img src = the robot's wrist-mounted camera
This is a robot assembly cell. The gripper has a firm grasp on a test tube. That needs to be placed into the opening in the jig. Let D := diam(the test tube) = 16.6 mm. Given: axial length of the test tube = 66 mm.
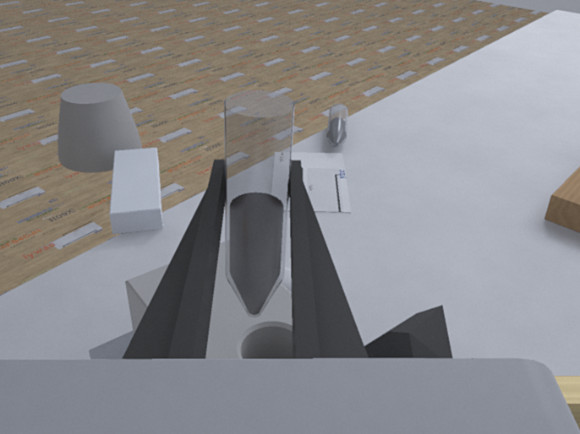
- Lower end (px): (254, 312)
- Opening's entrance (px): (272, 346)
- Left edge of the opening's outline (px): (240, 346)
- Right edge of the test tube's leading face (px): (261, 312)
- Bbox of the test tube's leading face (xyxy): [246, 307, 261, 317]
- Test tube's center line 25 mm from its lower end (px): (255, 243)
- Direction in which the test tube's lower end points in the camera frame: [-0.06, 0.86, 0.50]
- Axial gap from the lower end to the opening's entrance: 14.2 mm
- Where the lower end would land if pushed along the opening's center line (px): (254, 347)
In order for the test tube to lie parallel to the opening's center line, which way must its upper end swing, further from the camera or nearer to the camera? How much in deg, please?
0 degrees
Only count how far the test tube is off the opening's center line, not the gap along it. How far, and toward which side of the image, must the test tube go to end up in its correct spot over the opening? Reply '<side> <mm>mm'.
right 5.4mm
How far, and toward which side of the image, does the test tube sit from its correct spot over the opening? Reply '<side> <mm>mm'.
left 5.4mm
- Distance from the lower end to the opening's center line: 5.4 mm
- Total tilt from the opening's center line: 2 degrees
